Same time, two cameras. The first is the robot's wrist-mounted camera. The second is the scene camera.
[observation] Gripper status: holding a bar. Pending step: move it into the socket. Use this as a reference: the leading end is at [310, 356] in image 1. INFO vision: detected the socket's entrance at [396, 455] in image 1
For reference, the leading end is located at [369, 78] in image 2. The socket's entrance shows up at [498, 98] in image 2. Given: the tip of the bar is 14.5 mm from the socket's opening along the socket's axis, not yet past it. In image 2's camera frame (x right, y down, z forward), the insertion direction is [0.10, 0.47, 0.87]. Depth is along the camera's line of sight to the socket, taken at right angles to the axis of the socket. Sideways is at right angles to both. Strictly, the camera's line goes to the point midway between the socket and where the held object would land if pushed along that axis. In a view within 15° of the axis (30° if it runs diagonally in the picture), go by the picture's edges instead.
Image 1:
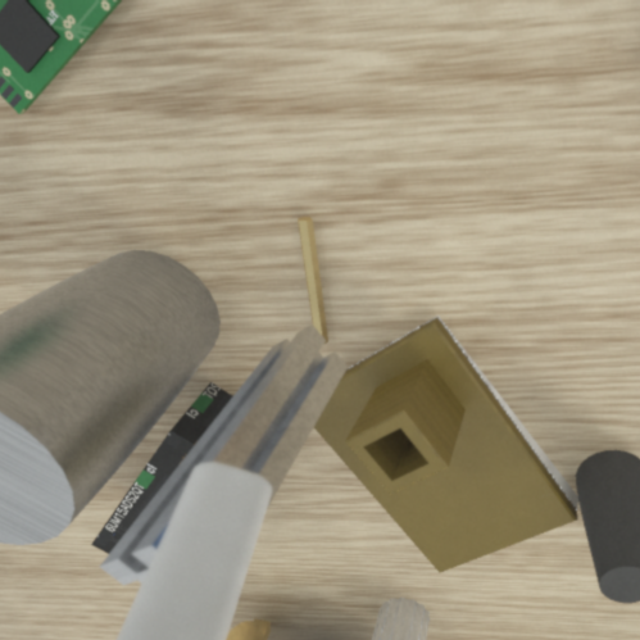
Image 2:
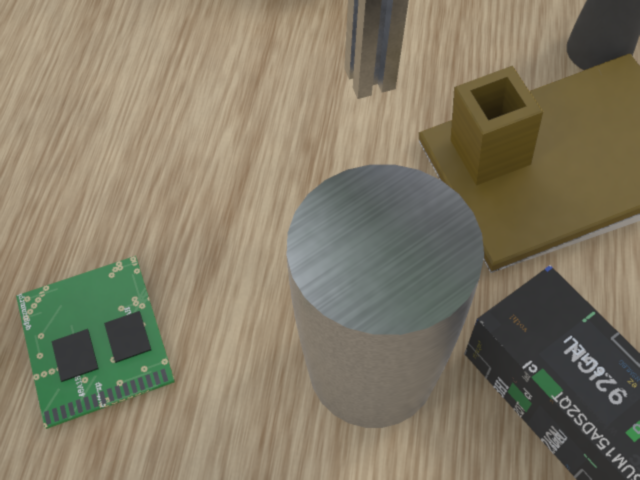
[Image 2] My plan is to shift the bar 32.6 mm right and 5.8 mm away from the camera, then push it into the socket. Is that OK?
No. Tilt the bar's back end 6.5° left, pivoting on its leading end. Twist it 2.5° counterclockwise, as seen from its back end. Then make that move, and slide it straight in.
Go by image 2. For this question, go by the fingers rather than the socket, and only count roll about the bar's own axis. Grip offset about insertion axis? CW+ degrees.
+28.4°
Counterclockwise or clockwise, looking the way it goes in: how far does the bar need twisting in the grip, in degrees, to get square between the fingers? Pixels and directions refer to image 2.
counterclockwise, 28.4 degrees
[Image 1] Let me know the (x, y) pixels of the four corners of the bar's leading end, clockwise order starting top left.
[272, 346], [312, 324], [347, 366], [308, 386]
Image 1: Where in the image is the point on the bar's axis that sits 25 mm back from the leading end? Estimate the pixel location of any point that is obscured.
[247, 449]
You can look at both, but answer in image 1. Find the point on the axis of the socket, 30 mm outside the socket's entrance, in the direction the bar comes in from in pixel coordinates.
[353, 553]
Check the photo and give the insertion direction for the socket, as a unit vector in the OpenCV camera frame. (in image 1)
[0.15, -0.47, 0.87]
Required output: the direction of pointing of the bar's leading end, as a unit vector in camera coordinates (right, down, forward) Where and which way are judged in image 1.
[0.15, -0.57, 0.81]
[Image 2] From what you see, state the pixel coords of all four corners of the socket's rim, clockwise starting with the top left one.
[469, 90], [507, 76], [526, 106], [488, 120]
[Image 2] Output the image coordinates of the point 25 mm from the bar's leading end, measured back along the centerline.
[376, 7]
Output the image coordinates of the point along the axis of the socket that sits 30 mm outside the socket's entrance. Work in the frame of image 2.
[510, 16]
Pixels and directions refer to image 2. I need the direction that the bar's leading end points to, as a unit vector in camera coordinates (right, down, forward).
[-0.01, 0.45, 0.89]
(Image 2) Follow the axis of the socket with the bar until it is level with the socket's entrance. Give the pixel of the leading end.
[372, 114]
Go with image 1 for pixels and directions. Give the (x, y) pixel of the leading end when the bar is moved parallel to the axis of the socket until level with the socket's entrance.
[337, 324]
